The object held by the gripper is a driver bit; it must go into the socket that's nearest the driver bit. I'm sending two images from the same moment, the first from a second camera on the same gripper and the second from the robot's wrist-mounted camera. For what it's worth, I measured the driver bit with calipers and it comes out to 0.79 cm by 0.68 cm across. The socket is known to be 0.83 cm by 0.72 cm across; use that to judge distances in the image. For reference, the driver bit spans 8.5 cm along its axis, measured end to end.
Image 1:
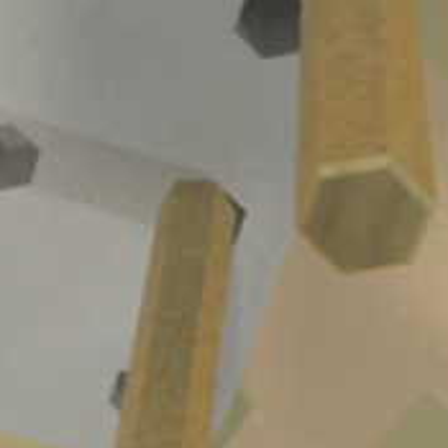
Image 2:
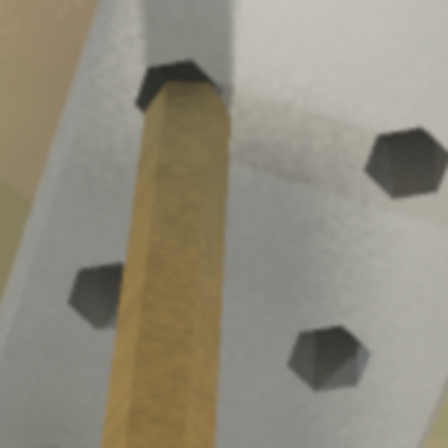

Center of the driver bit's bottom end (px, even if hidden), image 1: (197, 207)
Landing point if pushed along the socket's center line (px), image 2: (188, 111)
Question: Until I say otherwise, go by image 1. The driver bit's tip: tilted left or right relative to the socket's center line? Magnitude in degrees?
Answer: 1° right
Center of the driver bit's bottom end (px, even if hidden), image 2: (188, 113)
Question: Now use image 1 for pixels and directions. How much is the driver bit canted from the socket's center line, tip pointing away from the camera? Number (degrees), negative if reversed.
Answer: -2
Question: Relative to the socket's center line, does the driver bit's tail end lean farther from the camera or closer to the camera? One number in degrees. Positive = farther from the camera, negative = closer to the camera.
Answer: 2
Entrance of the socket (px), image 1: (207, 218)
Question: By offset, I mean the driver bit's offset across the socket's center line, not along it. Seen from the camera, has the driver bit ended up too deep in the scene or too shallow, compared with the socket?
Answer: Too shallow
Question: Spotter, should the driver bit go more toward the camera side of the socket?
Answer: No
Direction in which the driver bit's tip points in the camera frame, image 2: [0.04, -0.34, 0.94]
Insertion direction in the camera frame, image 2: [0.05, -0.37, 0.93]
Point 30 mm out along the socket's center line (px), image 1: (185, 393)
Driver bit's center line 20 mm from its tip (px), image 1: (180, 322)
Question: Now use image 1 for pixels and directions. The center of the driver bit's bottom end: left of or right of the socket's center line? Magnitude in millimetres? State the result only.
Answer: 1.1 mm left
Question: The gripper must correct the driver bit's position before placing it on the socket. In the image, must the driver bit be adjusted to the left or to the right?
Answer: To the right
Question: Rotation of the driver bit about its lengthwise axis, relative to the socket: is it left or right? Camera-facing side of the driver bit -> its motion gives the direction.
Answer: Right
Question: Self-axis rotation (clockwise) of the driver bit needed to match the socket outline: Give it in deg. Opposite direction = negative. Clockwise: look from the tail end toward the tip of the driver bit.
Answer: -14
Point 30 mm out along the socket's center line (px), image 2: (154, 293)
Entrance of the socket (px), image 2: (178, 97)
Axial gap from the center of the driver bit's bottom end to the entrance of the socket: 0.3 mm
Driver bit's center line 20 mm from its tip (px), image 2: (177, 231)
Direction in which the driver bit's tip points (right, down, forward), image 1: [0.08, -0.43, 0.90]
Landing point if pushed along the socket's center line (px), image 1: (198, 205)
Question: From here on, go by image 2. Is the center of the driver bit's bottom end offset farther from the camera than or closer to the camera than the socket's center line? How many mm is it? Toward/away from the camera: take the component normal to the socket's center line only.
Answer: 1.4 mm farther
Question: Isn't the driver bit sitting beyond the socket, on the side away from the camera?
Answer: Yes
